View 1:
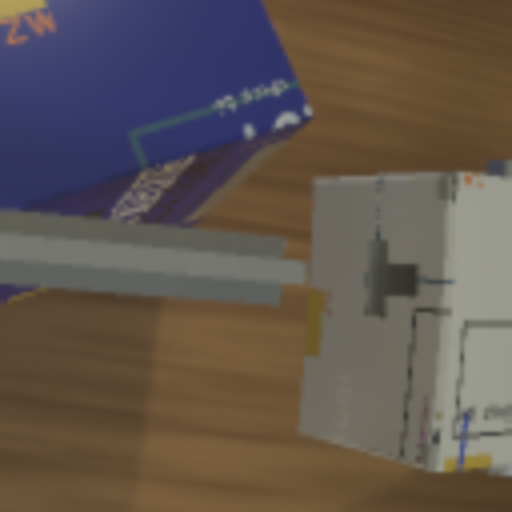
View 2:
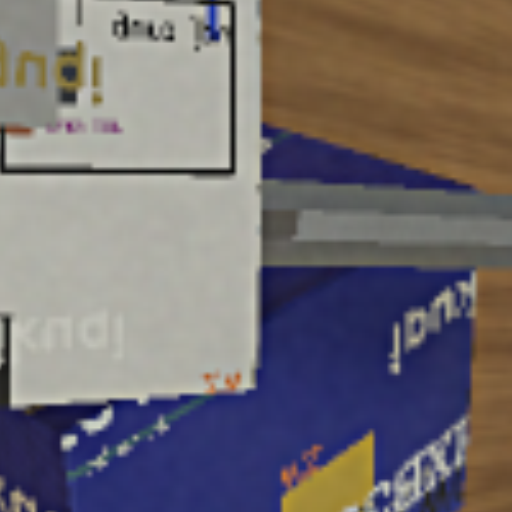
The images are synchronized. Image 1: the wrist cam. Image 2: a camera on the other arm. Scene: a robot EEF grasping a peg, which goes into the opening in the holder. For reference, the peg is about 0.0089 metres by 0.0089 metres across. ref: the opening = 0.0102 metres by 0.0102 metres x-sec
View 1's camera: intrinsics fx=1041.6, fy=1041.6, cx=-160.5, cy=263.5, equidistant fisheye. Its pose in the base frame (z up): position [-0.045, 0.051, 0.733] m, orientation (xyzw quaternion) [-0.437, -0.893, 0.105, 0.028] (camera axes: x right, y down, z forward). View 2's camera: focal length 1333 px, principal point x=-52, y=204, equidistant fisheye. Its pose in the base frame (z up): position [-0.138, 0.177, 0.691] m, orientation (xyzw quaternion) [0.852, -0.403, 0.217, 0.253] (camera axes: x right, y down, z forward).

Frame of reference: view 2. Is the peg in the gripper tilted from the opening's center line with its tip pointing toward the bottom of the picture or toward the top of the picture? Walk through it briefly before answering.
Tip at x=269, y=223
30 mm back along its center line: x=462, y=230
If it were straight, that would be at x=484, y=221
The difference has a component of 8.3 px toward the bottom of the picture
At about 8.73 px/mm, that's 8.3 / 8.73 = 1.0 mm
Its back end leans asin(1.0 / 30) = 2° that way, so its tip points toward the top of the picture
So: up

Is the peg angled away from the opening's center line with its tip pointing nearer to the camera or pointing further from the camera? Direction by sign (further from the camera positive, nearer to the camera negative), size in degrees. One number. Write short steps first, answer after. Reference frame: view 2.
Tip at x=269, y=223
30 mm back along its center line: x=462, y=230
If it were straight, that would be at x=484, y=221
The difference has a component of 20.9 px further from the camera
At about 5.75 px/mm, that's 20.9 / 5.75 = 3.6 mm
Its back end leans asin(3.6 / 30) = 7° that way, so its tip points nearer to the camera
So: -7

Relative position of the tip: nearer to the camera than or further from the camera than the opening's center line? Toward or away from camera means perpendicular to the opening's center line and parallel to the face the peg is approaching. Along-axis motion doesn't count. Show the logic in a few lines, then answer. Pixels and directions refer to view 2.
View 2: tip at x=269, y=223, opening at x=202, y=225
View 1: tip at x=289, y=272, opening at x=391, y=279
Let g be the gap along the axis, d the offset away from view 2's camera, and s the offset downward in view 2
s ≈ -0.1 mm
In view 2 it looks 6.9 mm out along the axis: 0.86 g - 0.51 d = 6.9
In view 1 it looks 13.6 mm out along the axis: 0.73 g + 0.69 d - 0.04 s = 13.6
Solving: g = 12.1 mm, d = 6.9 mm
So: further

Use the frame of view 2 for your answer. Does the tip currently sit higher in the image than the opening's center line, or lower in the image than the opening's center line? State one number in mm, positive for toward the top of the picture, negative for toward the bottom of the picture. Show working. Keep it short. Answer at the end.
Tip at x=269, y=223, opening at x=202, y=225
Gap along the axis ≈ 12.2 mm
Pushed straight in, it lands at x=165, y=224
Its miss has a component of 1.1 px toward the top of the picture
Scale that way ≈ 10.52 px/mm
Offset = 1.1 / 10.52 = 0.1 mm
So: 0.1
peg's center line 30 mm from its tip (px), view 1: x=77, y=253
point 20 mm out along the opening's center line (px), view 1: x=274, y=273
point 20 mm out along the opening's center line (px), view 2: x=371, y=223
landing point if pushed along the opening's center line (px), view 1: x=357, y=275

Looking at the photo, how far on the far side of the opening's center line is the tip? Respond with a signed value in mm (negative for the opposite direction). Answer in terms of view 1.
6.9

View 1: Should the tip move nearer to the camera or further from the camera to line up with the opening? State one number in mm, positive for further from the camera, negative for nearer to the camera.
-6.9
